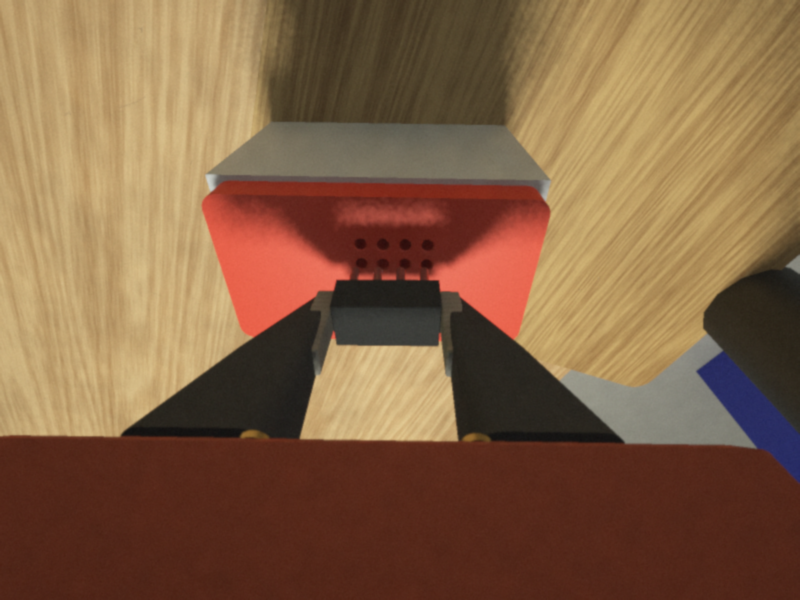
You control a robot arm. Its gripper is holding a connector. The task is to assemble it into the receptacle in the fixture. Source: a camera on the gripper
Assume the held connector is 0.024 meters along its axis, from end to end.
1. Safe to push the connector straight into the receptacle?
No. Tilt the connector's rear end 3 degrees closer to the camera, pivoting on its leading end. Move the connector 1 mm right and 6 mm closer to the camera. Then push it straight in.
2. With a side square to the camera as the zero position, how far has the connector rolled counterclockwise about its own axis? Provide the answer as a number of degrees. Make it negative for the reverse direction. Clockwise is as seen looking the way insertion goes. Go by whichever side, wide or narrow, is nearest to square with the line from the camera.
5
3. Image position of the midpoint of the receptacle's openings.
(393, 255)
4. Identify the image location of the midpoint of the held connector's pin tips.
(389, 279)
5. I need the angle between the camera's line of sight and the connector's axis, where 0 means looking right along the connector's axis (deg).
38 degrees
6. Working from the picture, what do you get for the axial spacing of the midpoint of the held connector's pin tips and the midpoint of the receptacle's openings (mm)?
8 mm
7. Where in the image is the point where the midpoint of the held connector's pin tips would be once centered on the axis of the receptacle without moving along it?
(393, 266)
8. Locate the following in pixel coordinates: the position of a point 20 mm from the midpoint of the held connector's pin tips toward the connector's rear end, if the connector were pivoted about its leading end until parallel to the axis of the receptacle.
(387, 315)
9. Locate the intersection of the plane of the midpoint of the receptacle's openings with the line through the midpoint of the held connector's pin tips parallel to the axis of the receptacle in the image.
(390, 268)
